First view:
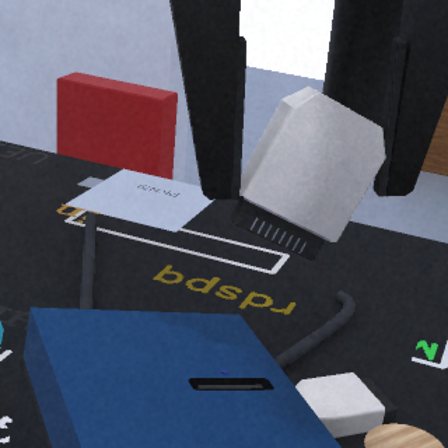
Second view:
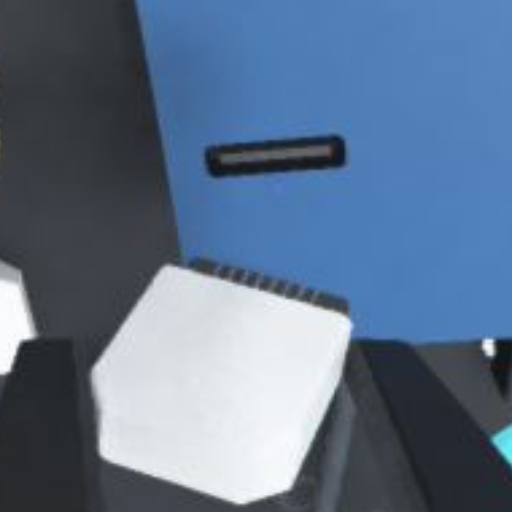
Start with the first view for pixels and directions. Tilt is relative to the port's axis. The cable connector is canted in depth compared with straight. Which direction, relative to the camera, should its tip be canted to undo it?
Away from the camera
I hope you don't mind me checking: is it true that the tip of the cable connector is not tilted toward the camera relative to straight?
No
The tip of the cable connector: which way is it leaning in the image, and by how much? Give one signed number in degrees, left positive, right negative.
14°
